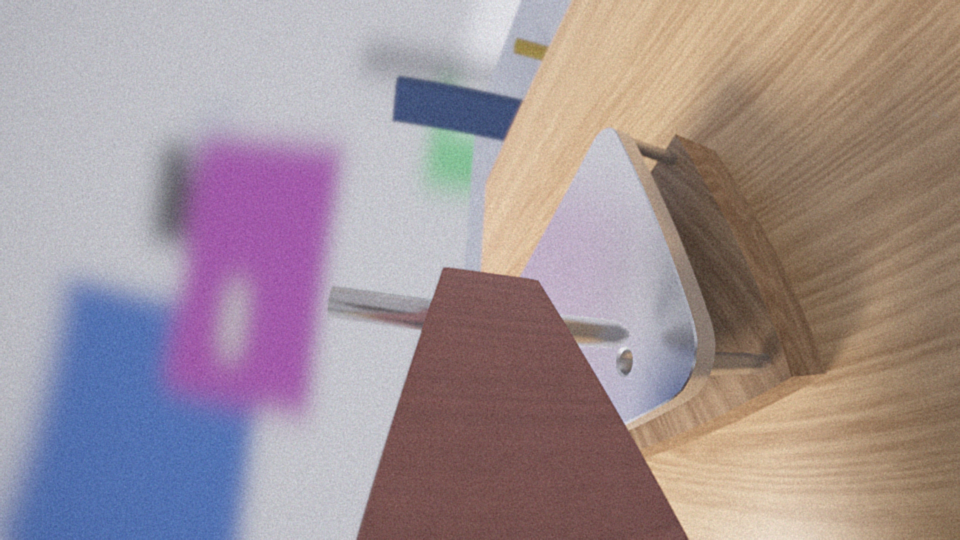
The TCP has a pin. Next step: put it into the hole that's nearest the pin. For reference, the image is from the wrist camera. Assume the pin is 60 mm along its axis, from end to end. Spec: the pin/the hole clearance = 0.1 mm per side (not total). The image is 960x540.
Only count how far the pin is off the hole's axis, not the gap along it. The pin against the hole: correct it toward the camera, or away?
away

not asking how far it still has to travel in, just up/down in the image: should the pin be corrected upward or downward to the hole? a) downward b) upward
a
